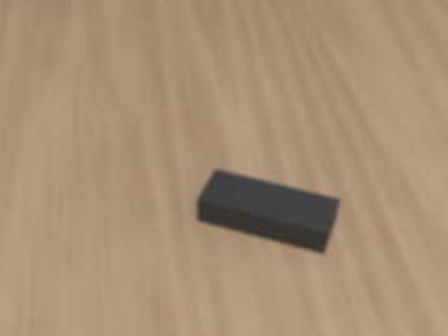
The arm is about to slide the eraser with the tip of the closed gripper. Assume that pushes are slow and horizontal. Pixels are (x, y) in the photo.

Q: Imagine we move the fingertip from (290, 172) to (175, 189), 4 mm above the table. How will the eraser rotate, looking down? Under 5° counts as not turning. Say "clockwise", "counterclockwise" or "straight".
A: counterclockwise
